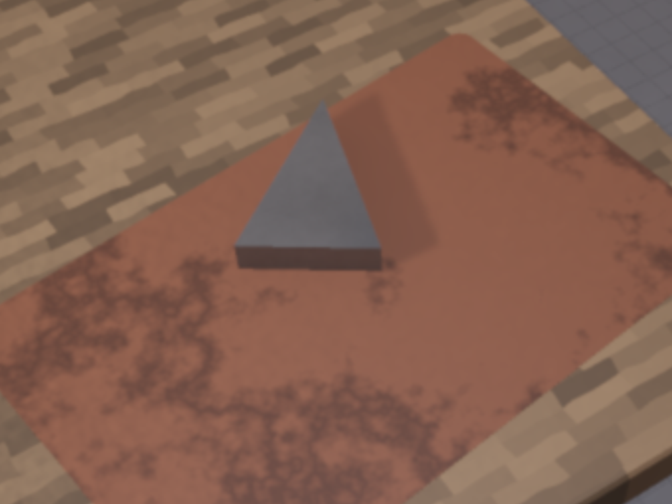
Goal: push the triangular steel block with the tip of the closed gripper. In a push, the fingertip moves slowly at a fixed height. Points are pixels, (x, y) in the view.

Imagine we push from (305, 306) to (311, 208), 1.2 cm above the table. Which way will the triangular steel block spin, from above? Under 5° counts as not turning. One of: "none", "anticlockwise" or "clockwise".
none
